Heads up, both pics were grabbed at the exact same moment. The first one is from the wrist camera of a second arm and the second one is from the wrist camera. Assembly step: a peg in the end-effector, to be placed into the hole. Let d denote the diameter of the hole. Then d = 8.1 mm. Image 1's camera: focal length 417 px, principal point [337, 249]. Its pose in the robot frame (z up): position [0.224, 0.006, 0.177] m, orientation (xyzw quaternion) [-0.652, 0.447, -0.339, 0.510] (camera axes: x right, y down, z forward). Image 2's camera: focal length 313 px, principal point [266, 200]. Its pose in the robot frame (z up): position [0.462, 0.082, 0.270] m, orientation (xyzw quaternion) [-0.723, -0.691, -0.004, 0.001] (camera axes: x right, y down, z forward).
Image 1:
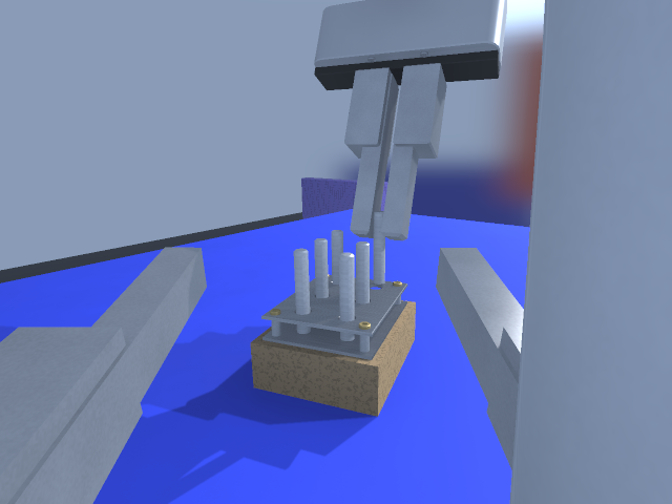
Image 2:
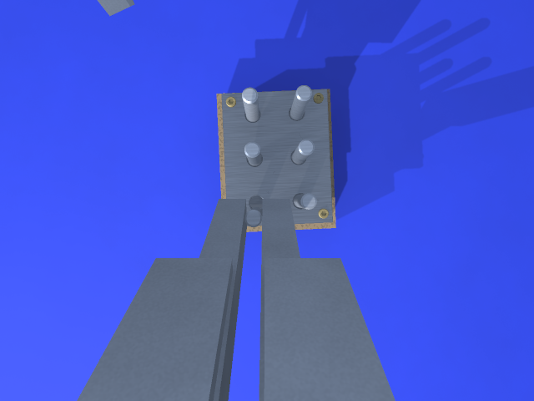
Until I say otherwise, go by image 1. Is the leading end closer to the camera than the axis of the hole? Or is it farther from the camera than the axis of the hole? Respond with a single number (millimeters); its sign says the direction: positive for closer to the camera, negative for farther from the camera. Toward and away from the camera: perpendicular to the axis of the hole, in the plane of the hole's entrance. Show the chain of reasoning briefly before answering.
Leading end at [378, 283], hole at [375, 286]
Gap along the axis ≈ 0.2 mm
Pushed straight in, it lands at [378, 283]
Its miss has a component of 3.0 px farther from the camera
Scale that way ≈ 0.52 px/mm
Offset = 3.0 / 0.52 = 5.8 mm
Final answer: -5.8
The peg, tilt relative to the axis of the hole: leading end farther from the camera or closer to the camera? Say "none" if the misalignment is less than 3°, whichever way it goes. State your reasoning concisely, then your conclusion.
If it were straight, the peg would be seen about 71° from end-on
It's seen about 71° from end-on
Its tail end leans 71 - 71 = 0°
Final answer: none
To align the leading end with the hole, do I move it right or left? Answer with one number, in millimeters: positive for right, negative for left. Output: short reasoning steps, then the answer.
Leading end at [378, 283], hole at [375, 286]
Gap along the axis ≈ 0.2 mm
Pushed straight in, it lands at [378, 283]
Its miss has a component of 3.4 px right
Scale that way ≈ 1.57 px/mm
Offset = 3.4 / 1.57 = 2.2 mm
Final answer: -2.2
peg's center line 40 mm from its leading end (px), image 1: [379, 222]
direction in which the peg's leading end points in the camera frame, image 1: [0.01, 0.97, 0.25]
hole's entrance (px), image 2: [256, 203]
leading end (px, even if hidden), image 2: [256, 213]
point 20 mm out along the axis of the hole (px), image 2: [255, 203]
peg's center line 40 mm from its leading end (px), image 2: [254, 217]
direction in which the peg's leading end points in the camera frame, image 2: [-0.01, 0.00, 1.00]
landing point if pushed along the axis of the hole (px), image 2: [256, 213]
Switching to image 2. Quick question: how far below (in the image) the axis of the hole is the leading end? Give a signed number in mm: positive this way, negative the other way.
6.1
